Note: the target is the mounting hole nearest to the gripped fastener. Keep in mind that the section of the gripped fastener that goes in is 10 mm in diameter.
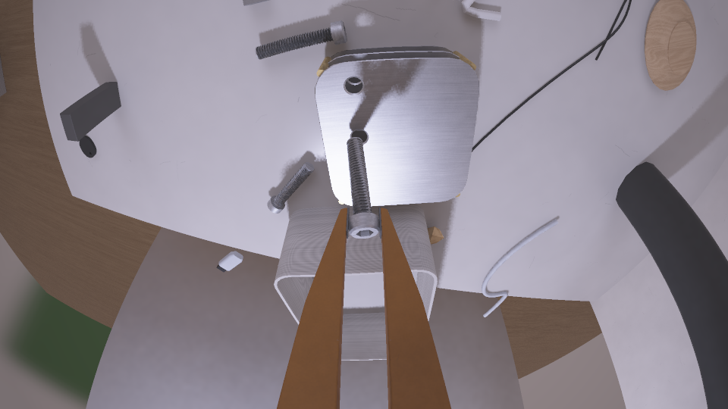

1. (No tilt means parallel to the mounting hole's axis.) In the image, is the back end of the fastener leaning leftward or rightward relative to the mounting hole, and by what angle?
Rightward, 7°
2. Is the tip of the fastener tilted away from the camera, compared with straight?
No
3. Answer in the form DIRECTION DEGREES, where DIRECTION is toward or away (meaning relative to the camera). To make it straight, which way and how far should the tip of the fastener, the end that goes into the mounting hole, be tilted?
away 18
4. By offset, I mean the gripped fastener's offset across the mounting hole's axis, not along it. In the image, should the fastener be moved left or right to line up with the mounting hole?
Right
